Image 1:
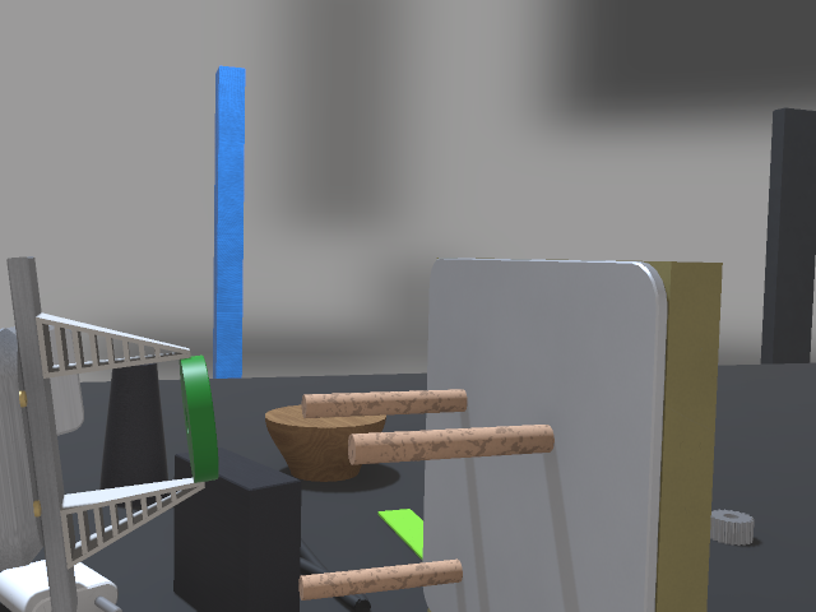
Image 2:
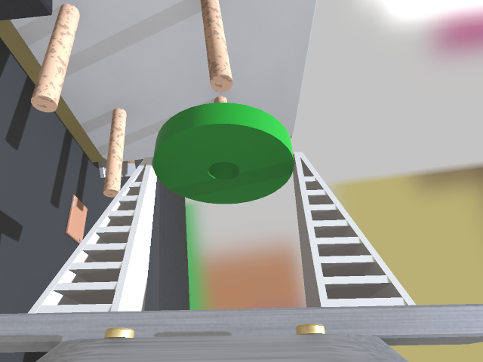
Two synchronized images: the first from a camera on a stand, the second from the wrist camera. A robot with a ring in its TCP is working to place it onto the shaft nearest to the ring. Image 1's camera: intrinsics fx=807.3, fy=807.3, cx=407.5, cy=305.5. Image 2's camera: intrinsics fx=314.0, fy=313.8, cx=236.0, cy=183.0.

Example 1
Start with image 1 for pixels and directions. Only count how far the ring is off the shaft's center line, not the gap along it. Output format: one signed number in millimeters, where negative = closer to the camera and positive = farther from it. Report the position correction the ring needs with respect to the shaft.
-0.9

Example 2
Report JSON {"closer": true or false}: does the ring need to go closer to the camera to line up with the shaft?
{"closer": true}

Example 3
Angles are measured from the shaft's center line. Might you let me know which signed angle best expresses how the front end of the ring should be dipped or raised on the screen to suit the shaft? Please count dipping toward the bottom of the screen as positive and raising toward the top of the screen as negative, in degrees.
+6°

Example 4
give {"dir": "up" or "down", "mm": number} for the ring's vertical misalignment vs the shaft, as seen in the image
{"dir": "down", "mm": 2.3}

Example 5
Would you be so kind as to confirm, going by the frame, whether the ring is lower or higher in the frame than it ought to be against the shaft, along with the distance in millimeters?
Lower, 2.3 mm

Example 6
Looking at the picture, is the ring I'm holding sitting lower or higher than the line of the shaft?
lower
